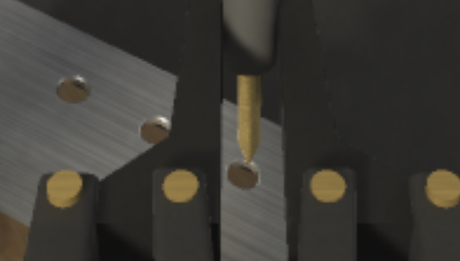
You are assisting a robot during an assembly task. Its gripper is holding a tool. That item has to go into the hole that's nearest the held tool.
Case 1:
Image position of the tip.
(248, 163)
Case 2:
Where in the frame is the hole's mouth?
(243, 173)
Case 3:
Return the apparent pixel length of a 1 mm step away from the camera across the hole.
4.4
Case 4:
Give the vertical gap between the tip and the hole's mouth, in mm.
6 mm
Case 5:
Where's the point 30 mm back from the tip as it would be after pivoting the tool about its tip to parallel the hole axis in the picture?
(285, 45)
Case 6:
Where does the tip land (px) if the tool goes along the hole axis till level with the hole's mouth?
(242, 182)
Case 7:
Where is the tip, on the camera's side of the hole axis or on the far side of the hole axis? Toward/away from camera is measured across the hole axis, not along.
camera's side
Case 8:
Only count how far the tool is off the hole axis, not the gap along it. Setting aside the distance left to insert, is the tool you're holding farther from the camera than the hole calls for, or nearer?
Nearer
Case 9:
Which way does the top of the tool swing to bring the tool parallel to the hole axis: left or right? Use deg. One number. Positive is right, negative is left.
+11
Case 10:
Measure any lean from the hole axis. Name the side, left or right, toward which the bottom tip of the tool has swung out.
right
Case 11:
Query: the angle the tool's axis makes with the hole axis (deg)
11°
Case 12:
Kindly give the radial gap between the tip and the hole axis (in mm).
2 mm
